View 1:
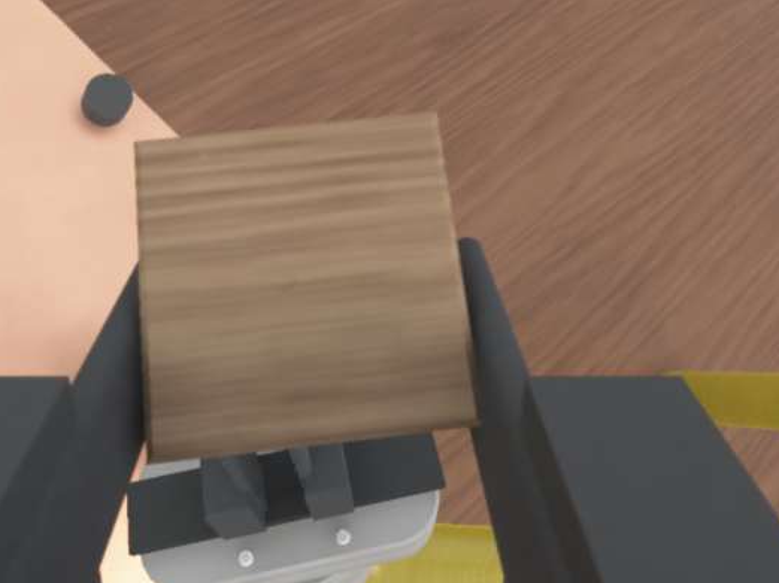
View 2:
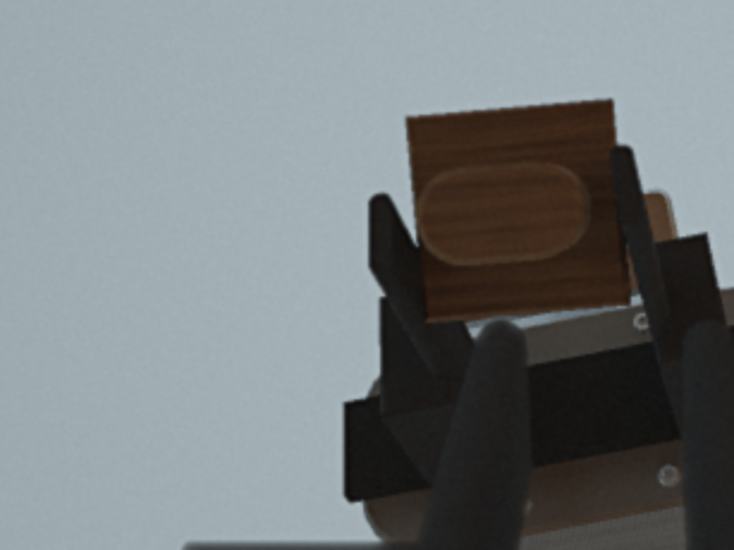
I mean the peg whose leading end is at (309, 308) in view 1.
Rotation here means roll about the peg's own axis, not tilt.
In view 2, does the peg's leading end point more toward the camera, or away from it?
Toward
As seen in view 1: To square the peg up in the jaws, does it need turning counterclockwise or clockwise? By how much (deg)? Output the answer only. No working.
Clockwise, 6°
